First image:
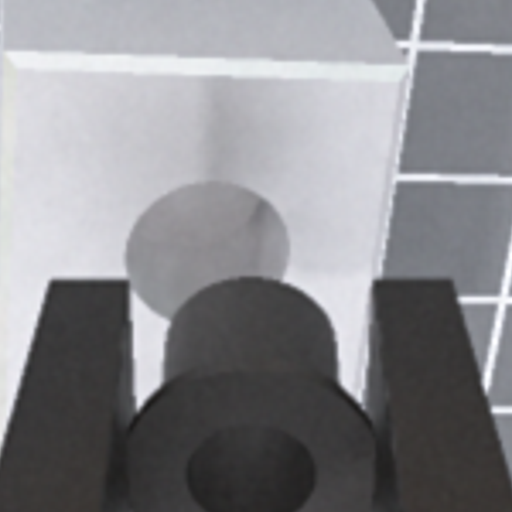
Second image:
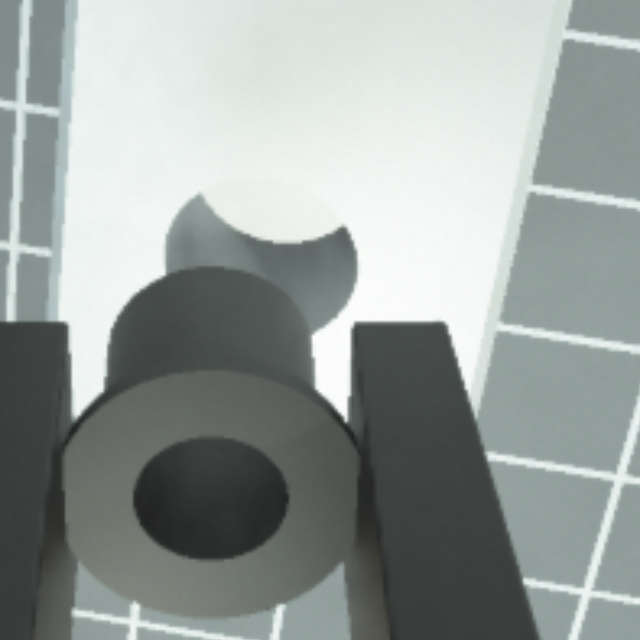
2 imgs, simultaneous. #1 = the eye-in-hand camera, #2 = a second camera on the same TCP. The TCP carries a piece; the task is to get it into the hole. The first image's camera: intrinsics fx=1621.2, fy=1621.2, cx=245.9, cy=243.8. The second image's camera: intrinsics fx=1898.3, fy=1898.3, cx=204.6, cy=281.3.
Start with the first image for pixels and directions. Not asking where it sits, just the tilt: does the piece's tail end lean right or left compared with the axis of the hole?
left
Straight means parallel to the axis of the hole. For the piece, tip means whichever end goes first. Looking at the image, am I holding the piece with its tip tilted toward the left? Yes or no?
No
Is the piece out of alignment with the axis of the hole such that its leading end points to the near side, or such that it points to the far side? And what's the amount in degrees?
near side, 0.5°
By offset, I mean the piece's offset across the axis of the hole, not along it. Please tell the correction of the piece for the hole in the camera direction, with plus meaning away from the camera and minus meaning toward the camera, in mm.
-2.0 mm
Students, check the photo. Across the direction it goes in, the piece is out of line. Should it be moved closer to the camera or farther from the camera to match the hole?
Closer
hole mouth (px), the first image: [207, 255]
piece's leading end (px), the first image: [250, 349]
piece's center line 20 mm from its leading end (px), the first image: [251, 473]
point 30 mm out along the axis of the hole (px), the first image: [245, 407]
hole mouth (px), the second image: [260, 263]
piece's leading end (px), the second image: [210, 354]
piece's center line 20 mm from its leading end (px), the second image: [210, 496]
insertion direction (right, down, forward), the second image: [0.14, -0.55, 0.83]
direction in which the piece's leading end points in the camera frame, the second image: [0.00, -0.52, 0.86]
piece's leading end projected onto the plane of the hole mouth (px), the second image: [236, 247]
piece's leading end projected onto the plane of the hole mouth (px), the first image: [228, 266]
